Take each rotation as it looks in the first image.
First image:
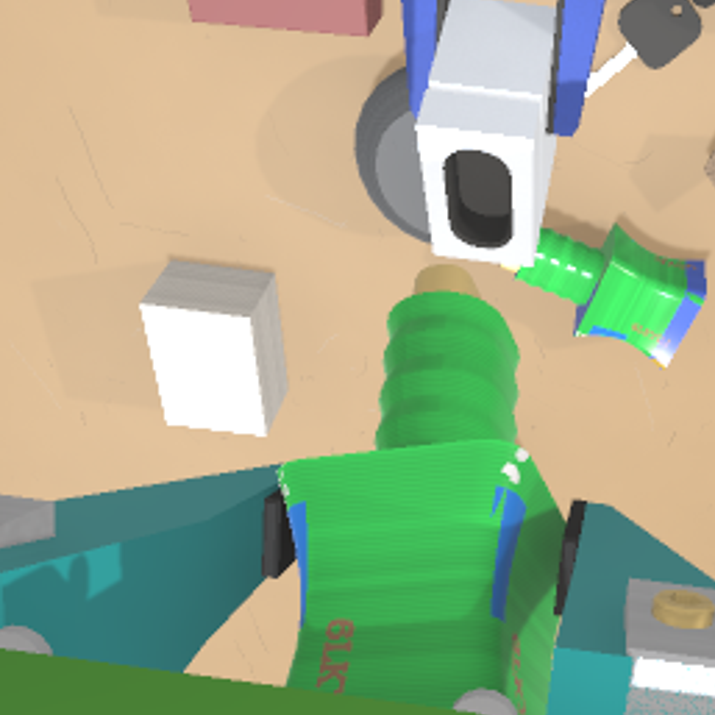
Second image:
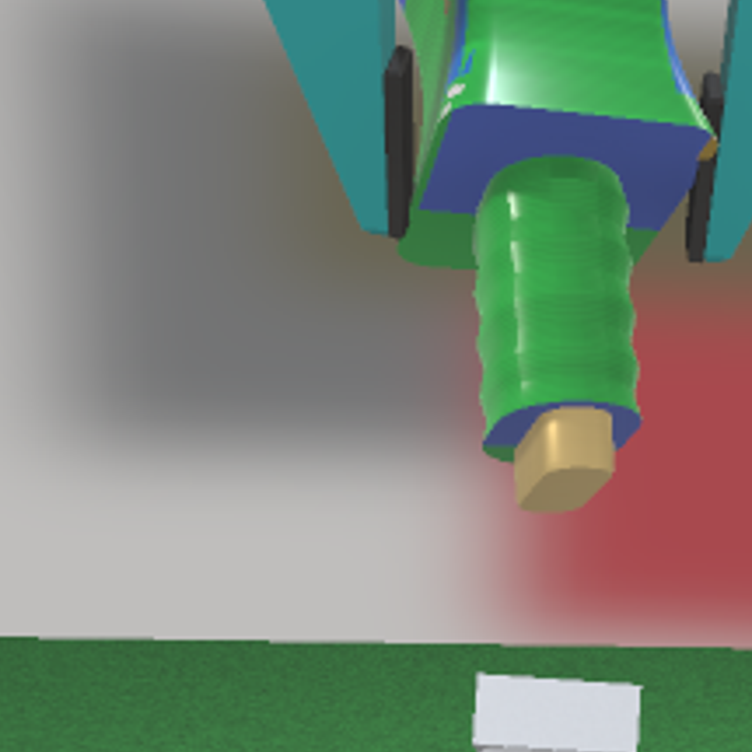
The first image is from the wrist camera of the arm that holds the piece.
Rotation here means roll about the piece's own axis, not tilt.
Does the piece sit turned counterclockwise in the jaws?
yes
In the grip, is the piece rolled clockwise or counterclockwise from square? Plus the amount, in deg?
counterclockwise, 15°
